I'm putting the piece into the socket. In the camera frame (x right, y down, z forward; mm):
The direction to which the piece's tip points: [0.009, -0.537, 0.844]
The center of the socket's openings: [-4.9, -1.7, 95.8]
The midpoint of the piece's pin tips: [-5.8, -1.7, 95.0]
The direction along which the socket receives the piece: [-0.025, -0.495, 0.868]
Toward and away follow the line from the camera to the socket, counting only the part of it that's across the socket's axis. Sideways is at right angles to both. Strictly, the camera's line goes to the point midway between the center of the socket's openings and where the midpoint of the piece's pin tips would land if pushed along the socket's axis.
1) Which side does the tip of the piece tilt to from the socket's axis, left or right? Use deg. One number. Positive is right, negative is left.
2

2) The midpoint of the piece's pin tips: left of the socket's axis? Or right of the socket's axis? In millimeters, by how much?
Left, 0.9 mm

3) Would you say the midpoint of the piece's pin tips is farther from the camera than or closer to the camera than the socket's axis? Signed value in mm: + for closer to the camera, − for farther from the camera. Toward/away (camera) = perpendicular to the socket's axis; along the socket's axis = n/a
0.3

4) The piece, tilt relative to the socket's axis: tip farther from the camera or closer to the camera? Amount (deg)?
Closer, 3°
